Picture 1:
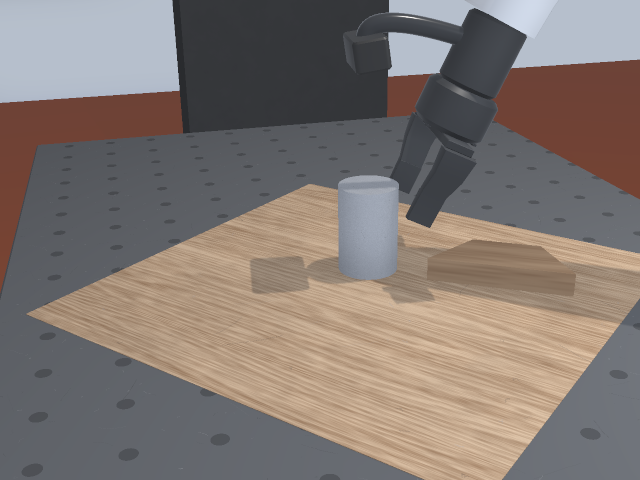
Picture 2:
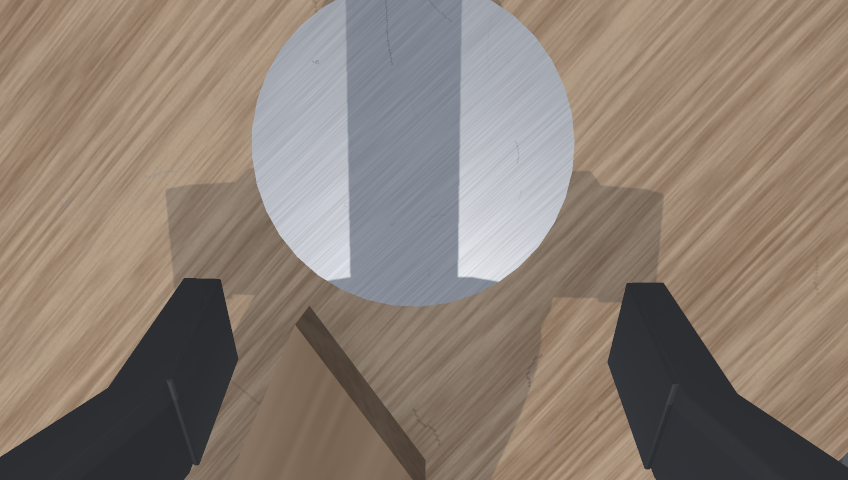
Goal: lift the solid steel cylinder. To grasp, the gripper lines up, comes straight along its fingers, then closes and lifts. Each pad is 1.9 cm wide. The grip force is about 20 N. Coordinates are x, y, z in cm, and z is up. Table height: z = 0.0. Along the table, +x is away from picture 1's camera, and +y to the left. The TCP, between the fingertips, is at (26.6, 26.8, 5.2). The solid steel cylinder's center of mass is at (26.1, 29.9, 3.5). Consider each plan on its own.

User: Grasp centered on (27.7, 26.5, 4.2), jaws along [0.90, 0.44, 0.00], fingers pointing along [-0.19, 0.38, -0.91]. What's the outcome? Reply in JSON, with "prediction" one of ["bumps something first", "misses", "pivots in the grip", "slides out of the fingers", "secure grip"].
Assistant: {"prediction": "misses"}

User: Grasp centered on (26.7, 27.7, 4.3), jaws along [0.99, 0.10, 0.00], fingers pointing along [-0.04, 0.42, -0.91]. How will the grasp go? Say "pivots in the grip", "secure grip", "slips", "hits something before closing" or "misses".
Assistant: slips

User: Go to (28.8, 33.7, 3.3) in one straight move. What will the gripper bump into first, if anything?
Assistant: The solid steel cylinder

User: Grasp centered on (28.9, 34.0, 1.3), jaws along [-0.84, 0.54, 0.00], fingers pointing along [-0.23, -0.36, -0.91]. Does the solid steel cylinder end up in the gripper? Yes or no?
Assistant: No

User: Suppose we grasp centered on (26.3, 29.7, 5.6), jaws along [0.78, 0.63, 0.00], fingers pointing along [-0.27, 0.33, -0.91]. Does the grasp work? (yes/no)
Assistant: yes

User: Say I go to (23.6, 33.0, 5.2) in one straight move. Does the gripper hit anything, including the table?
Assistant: Yes

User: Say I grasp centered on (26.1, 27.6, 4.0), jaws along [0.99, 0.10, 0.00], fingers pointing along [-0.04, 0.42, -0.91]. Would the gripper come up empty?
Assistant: Yes.

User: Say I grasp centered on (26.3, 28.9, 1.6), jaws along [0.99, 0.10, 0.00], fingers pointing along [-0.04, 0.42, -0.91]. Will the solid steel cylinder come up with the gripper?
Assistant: Yes

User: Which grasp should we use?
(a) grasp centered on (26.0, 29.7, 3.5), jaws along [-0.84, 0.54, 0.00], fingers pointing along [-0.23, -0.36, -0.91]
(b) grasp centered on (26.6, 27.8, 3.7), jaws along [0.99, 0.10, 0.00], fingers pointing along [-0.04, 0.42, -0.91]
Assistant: (a)

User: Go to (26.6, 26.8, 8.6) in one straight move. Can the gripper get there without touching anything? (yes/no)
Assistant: yes
